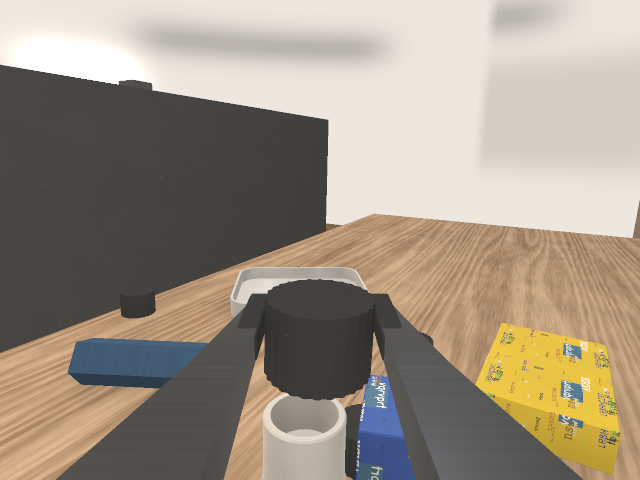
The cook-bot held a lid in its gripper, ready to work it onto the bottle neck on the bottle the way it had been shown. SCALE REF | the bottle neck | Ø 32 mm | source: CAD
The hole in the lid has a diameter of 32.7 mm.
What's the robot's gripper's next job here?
Shift the lid 4.2 mm to the left and 10.5 mm further from the camera. Then guide it straight on.
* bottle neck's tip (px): (304, 413)
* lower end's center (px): (317, 368)
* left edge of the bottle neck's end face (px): (264, 412)
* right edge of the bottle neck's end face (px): (344, 413)
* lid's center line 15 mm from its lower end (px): (319, 327)
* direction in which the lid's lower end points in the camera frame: [-0.04, 0.97, 0.22]
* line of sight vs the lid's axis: 59 degrees
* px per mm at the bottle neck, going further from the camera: 1.7
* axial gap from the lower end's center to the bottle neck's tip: 25.1 mm
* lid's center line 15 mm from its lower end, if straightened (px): (318, 327)
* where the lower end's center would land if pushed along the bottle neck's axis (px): (315, 431)
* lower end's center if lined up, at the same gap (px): (305, 353)
